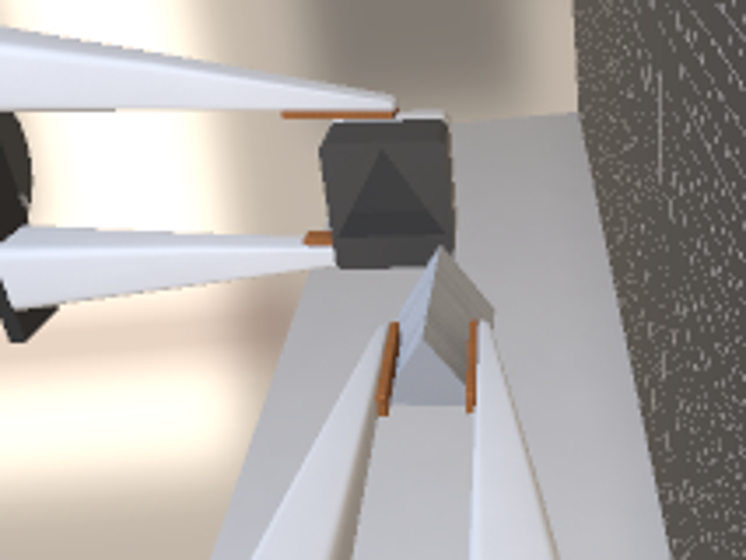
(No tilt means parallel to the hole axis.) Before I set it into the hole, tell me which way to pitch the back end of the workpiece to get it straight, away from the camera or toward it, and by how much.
Toward the camera by 10°
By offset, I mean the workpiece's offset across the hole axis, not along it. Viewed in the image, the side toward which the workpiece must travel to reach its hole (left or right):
Left
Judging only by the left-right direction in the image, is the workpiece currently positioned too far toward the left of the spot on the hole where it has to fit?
No
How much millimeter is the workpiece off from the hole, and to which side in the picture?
18.6 mm to the right
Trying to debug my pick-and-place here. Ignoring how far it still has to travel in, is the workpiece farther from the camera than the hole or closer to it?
Farther
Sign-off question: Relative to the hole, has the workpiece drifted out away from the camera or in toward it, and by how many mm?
Out away from the camera, 19.9 mm
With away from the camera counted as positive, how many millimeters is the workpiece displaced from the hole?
19.9 mm
